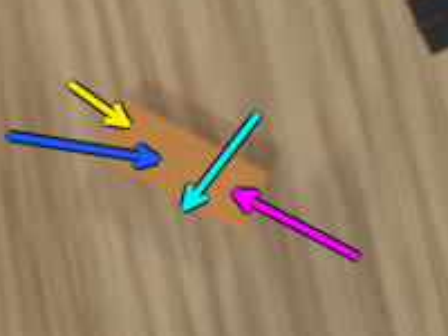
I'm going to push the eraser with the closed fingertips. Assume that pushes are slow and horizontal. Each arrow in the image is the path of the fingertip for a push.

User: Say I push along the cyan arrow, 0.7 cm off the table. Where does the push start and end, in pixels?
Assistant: From (256, 115) to (186, 206)

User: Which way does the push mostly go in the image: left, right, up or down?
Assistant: down

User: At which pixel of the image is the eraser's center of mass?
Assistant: (182, 165)

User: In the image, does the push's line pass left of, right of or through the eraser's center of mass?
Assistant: Right of it

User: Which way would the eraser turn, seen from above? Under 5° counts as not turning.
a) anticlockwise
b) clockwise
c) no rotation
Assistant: b
